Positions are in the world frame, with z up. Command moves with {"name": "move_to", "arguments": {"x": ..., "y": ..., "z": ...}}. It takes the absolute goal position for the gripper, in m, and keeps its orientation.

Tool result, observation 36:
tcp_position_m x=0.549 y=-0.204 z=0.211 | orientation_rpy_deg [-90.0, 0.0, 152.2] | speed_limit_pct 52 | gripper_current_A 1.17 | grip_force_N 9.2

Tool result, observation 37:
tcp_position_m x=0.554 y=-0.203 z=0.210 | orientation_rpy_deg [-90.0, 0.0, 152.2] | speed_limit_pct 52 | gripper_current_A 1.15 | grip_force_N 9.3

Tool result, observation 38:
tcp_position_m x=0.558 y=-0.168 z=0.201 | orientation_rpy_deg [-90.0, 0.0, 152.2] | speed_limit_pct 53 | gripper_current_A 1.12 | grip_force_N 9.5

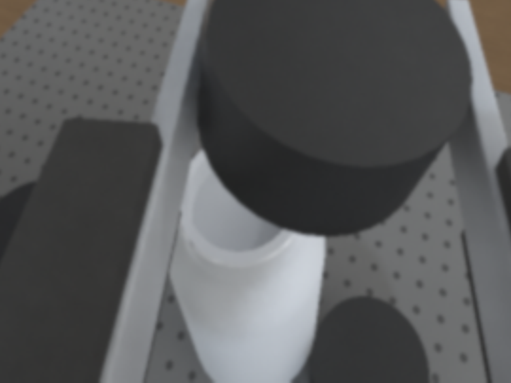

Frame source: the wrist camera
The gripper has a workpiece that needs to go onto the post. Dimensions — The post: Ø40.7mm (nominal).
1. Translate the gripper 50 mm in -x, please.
{"name": "move_to", "arguments": {"x": 0.508, "y": -0.168, "z": 0.201}}

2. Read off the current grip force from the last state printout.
9.5 N
